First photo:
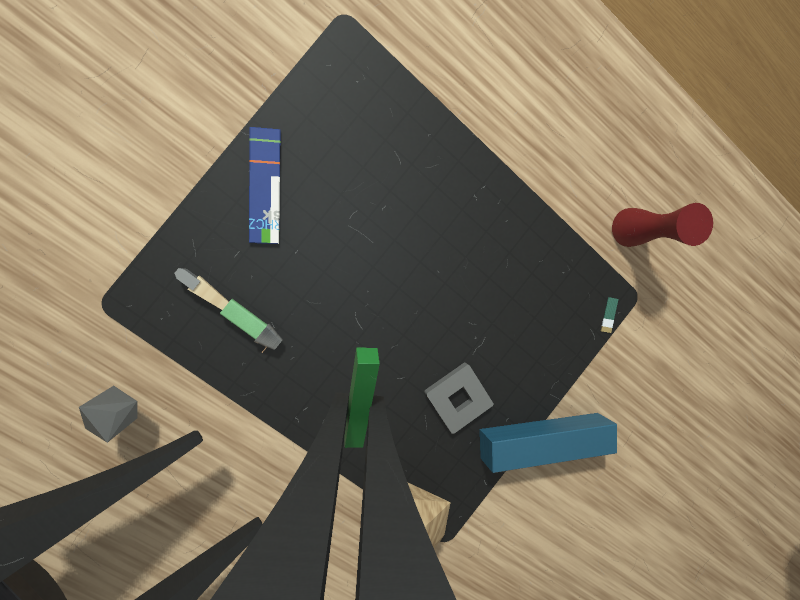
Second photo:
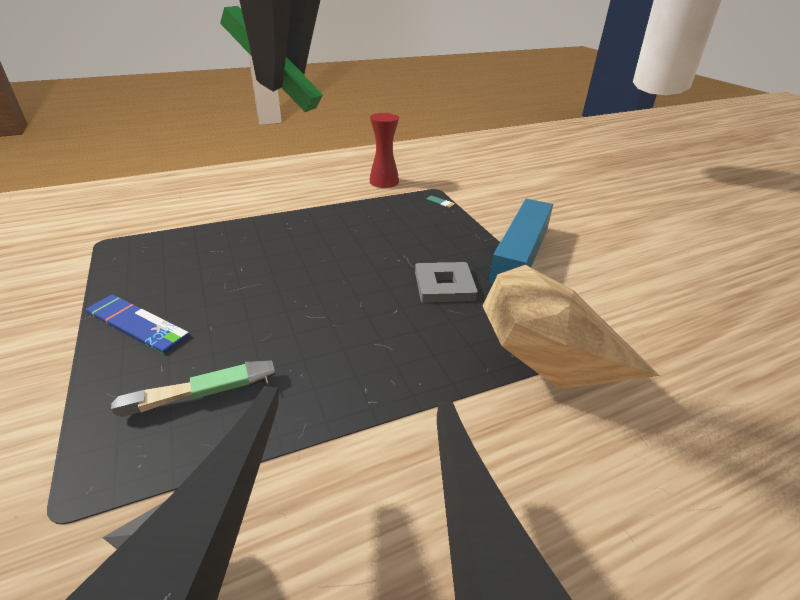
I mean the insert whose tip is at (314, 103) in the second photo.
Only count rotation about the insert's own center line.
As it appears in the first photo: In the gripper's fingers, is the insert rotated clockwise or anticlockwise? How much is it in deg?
anticlockwise, 9°

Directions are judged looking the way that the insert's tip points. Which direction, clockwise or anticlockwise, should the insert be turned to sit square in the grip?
clockwise
